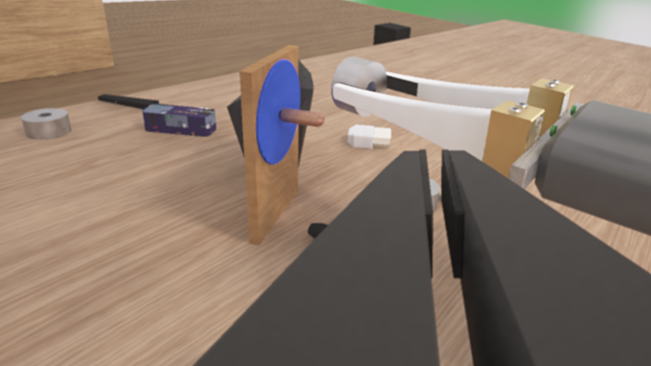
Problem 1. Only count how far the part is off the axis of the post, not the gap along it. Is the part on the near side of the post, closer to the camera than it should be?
Yes

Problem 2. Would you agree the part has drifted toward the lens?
Yes

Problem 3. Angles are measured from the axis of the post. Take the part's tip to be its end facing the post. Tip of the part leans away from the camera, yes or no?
Yes

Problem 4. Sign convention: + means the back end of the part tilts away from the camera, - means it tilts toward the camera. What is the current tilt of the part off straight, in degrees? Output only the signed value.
-24

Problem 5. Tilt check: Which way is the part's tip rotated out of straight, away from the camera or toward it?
The tip is rotated 24° away from the camera.

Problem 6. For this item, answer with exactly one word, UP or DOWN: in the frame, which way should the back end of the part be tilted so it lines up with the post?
UP

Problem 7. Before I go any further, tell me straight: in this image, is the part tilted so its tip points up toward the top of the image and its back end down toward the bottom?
Yes

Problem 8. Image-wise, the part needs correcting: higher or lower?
Lower

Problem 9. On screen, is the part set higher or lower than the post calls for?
higher

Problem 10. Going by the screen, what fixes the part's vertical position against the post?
Bring it lower
